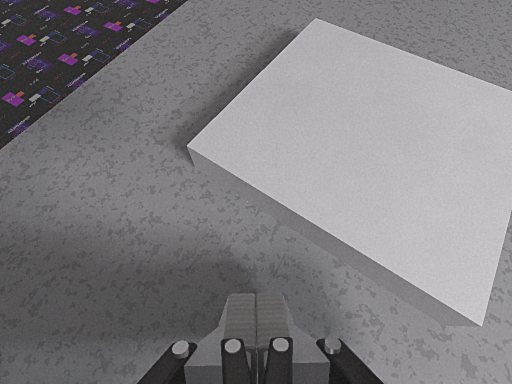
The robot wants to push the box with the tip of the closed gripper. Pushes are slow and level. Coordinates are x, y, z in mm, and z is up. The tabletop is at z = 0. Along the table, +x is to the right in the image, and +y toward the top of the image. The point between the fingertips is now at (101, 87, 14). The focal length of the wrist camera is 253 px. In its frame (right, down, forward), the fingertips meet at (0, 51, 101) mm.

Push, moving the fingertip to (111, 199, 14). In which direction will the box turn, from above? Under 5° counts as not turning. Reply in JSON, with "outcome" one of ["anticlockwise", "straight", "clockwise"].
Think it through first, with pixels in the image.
The push goes from (256, 318) to (273, 110).
In the image, it goes mostly up.
The center of mass is at (364, 135). Projected to the push's height, it's at (366, 131).
The push's line passes left of the center of mass.
Pushing up, left of the center of mass, turns it clockwise.
Answer: {"outcome": "clockwise"}

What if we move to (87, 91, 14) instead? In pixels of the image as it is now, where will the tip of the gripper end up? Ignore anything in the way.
(221, 307)
